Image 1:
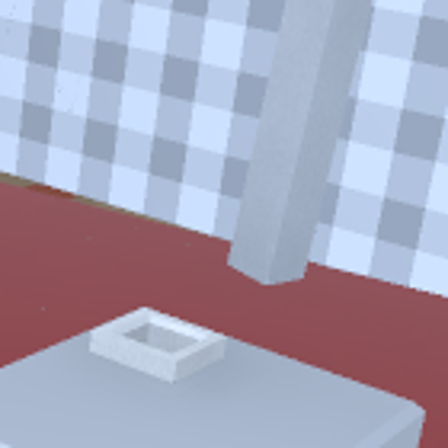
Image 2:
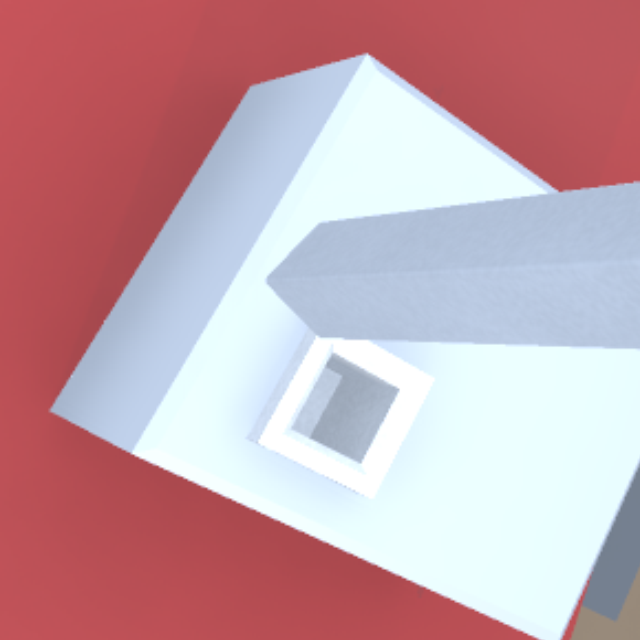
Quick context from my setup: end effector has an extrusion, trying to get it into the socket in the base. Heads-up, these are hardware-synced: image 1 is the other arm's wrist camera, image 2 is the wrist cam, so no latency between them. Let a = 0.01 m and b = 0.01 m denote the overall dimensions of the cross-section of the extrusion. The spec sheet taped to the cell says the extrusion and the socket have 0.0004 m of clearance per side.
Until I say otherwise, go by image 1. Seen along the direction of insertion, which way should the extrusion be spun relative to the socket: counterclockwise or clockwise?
It should be spun counterclockwise.
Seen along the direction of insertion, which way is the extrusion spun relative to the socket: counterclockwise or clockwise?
It's spun clockwise.
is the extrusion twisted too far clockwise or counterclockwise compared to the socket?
clockwise
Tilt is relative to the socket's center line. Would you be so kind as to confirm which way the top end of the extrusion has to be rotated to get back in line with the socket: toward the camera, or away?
Away
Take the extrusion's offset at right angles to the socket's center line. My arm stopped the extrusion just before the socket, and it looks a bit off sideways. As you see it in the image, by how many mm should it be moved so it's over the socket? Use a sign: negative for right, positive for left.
+16.3 mm
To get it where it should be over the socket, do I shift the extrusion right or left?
left
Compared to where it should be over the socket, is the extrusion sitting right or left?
right
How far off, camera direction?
9.3 mm too far from the camera.
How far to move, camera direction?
9.3 mm toward the camera.
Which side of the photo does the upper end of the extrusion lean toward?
The right.
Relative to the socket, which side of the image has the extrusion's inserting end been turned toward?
Left
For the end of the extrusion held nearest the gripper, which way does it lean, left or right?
right
